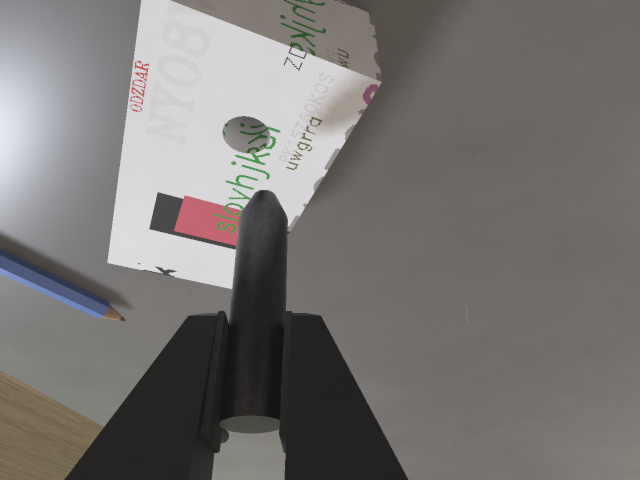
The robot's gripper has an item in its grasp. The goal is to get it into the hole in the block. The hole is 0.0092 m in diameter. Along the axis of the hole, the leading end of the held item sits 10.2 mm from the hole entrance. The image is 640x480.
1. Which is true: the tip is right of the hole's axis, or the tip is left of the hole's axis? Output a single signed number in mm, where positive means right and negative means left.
4.8

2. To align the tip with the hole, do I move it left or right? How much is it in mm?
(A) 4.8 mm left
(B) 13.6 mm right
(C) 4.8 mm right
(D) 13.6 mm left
A

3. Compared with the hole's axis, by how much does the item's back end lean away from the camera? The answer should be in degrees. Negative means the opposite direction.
1

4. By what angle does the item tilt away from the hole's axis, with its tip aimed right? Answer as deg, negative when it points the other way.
-2

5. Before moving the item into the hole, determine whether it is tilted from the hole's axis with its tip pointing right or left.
left

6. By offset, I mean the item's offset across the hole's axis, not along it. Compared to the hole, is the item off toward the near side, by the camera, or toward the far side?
Toward the far side, 5.7 mm.

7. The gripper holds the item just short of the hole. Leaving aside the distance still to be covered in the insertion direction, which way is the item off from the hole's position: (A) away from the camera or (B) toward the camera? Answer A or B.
A
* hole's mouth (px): (246, 135)
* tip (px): (264, 197)
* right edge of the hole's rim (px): (270, 139)
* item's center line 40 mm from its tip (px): (252, 411)
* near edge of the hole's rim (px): (248, 116)
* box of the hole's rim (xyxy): [222, 116, 270, 153]
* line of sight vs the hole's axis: 41°
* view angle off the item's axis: 49°
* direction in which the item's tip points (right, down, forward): [-0.02, -0.81, 0.59]
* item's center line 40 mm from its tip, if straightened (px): (244, 409)
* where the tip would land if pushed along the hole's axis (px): (268, 160)
